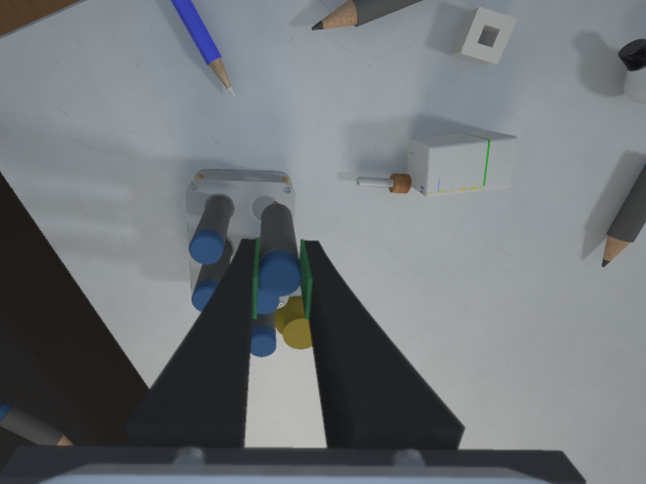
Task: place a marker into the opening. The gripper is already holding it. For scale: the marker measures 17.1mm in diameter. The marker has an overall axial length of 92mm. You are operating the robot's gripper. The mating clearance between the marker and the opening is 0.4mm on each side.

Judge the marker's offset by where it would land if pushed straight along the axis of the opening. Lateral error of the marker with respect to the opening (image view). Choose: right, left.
Right

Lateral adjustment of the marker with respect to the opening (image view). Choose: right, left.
Left

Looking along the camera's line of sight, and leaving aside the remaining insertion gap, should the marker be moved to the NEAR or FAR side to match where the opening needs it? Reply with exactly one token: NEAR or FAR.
FAR

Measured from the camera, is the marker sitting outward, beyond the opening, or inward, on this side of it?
Inward

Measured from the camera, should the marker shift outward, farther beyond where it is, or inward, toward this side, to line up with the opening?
Outward
